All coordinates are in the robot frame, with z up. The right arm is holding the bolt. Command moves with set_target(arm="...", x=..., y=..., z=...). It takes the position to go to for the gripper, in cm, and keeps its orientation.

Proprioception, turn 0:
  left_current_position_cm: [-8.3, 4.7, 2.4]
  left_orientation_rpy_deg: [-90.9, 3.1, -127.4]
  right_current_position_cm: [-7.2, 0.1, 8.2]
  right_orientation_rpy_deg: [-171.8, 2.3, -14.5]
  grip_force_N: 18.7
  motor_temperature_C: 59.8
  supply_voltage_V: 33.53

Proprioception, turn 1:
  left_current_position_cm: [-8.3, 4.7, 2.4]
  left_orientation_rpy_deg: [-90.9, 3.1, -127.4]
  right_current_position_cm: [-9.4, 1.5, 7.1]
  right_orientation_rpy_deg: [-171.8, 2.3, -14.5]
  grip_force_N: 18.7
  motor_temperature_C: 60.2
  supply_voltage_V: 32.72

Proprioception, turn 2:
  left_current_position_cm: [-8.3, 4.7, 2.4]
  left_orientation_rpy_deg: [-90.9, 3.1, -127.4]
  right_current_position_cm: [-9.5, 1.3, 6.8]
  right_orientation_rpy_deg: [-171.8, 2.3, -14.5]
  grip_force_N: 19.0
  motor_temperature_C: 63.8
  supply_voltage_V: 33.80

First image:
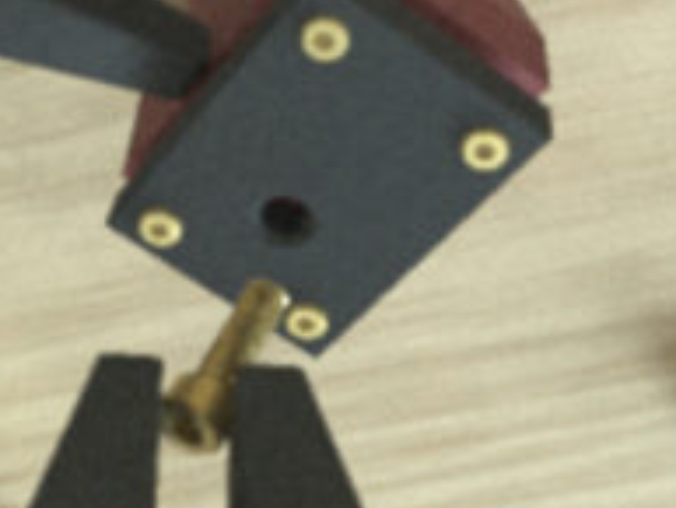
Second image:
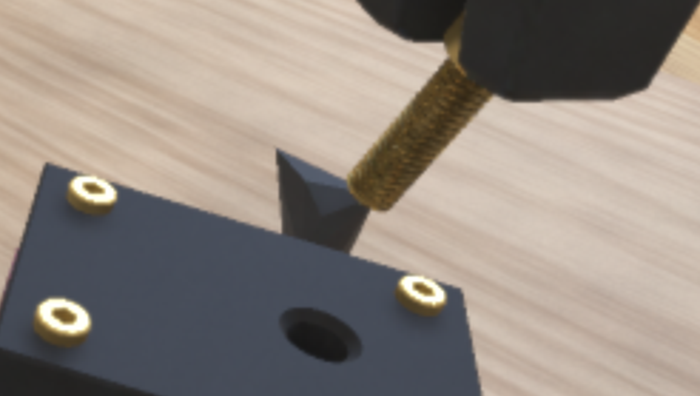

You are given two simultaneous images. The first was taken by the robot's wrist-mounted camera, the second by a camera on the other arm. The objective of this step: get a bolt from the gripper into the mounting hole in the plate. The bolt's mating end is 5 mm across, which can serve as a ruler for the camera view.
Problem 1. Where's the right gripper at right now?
[-9.5, 1.3, 6.8]
